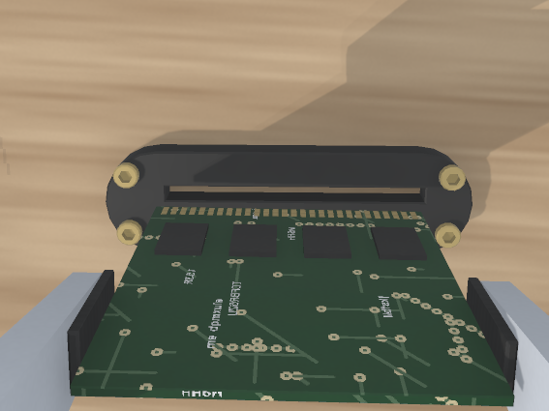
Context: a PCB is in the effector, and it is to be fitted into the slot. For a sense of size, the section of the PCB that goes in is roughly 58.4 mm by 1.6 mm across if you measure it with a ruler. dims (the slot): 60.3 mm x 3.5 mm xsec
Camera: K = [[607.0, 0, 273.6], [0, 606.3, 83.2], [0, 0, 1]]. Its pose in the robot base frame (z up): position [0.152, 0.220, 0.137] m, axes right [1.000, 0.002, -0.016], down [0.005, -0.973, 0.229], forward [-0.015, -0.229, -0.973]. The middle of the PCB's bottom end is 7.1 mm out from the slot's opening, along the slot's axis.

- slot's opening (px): (294, 194)
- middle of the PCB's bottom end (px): (288, 211)
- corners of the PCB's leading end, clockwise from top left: (160, 206), (416, 211), (416, 217), (160, 212)
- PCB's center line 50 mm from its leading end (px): (290, 366)
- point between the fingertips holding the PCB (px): (289, 299)
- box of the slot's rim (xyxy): [165, 186, 425, 202]
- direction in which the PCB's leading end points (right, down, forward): [0.02, -0.23, 0.97]
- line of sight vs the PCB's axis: 25°
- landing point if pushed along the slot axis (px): (288, 198)

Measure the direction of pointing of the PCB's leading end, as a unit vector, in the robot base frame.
[0.00, 0.00, -1.00]

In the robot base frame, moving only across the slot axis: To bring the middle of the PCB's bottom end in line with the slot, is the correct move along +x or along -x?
+x

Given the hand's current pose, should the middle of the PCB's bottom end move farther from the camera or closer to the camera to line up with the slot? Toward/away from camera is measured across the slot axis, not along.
closer

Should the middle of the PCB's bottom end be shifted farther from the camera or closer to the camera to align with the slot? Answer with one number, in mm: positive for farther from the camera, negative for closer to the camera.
-1

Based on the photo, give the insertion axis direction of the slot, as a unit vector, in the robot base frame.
[0.00, 0.00, -1.00]

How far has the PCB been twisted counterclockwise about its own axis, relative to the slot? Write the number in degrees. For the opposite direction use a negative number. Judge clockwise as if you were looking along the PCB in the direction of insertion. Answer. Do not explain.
-1

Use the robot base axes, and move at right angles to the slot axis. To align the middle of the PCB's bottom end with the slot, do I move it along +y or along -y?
+y

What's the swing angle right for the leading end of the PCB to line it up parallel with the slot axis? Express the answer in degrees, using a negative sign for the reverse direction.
0

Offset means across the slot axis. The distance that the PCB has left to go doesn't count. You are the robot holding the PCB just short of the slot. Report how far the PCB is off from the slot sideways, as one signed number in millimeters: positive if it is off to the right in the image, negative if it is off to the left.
-2 mm

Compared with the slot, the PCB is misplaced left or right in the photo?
Left
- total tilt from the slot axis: 0°
